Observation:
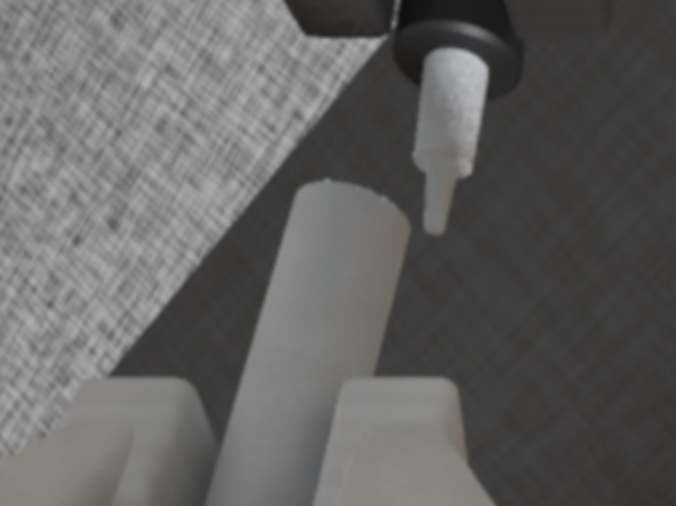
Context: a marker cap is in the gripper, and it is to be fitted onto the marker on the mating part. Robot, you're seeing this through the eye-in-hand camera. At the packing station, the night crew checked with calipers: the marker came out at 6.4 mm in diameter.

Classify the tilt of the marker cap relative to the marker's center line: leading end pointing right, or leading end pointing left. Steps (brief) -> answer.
Leading end at [354, 212]
20 mm back along its center line: [300, 407]
If it were straight, that would be at [322, 415]
The difference has a component of 21.6 px left
At about 11.51 px/mm, that's 21.6 / 11.51 = 1.9 mm
Its rear end leans asin(1.9 / 20) = 5° that way, so its leading end points right
Answer: right
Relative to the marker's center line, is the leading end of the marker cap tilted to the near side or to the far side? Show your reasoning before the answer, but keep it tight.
Leading end at [354, 212]
20 mm back along its center line: [300, 407]
If it were straight, that would be at [322, 415]
The difference has a component of 3.1 px to the near side
At about 2.71 px/mm, that's 3.1 / 2.71 = 1.1 mm
Its rear end leans asin(1.1 / 20) = 3° that way, so its leading end points to the far side
Answer: far side
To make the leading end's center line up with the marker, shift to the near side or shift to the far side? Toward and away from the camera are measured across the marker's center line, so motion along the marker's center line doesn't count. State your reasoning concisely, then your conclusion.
Leading end at [354, 212], marker at [433, 230]
Gap along the axis ≈ 0.7 mm
Pushed straight on, it lands at [355, 205]
Its miss has a component of 8.1 px to the near side
Scale that way ≈ 4.44 px/mm
Offset = 8.1 / 4.44 = 1.8 mm
Answer: far side
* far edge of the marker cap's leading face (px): [352, 238]
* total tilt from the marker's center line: 6°
